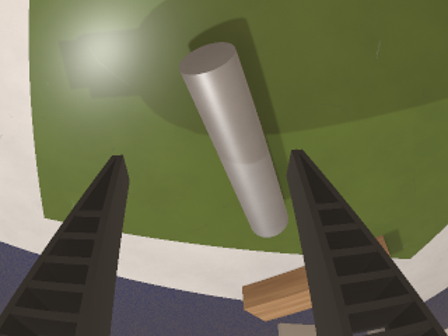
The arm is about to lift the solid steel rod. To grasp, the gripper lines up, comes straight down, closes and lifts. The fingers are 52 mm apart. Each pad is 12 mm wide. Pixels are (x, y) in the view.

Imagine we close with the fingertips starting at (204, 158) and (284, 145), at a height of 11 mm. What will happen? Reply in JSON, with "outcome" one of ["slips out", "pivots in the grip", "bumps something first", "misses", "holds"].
{"outcome": "holds"}
